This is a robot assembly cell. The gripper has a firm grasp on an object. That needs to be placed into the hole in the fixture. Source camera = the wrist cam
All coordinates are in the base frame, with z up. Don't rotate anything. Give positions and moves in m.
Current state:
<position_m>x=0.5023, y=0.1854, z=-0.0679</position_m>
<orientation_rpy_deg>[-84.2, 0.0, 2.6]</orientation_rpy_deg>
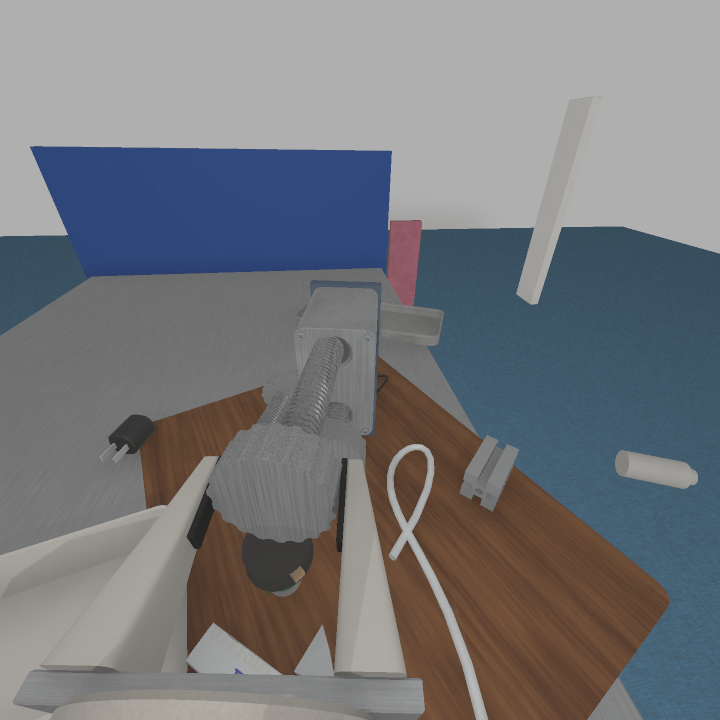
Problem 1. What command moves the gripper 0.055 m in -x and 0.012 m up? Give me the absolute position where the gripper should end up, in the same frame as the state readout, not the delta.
x=0.4473, y=0.1854, z=-0.0559
